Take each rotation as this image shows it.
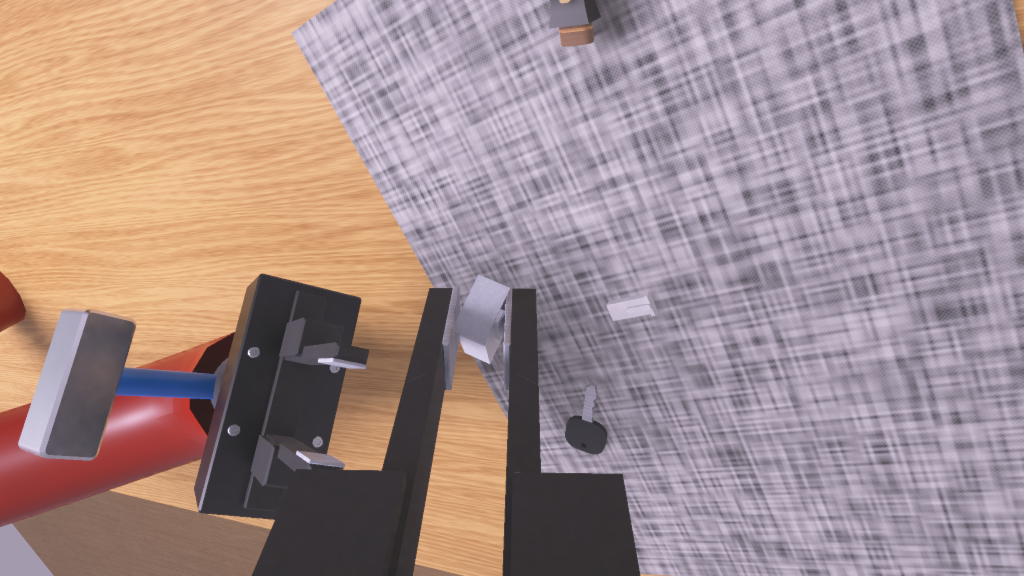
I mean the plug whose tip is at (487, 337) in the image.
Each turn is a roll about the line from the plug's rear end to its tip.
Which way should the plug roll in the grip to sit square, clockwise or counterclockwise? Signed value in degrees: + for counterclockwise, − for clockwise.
+24
